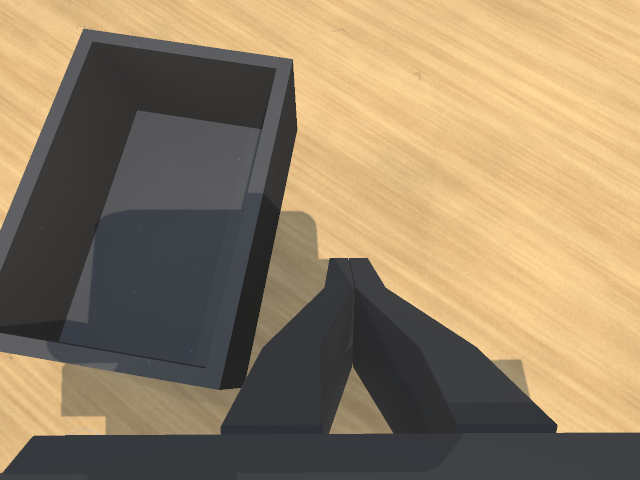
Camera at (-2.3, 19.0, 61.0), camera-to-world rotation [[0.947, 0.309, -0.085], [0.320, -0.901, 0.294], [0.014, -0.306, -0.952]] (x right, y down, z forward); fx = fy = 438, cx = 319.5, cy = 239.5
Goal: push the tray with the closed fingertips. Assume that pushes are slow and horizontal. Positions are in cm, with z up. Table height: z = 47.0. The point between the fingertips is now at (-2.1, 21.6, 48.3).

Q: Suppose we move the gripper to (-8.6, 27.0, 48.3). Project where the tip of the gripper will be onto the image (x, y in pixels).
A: (215, 88)

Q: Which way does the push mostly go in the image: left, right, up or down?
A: up

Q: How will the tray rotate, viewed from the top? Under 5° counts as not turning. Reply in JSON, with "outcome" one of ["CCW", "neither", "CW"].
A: {"outcome": "CCW"}
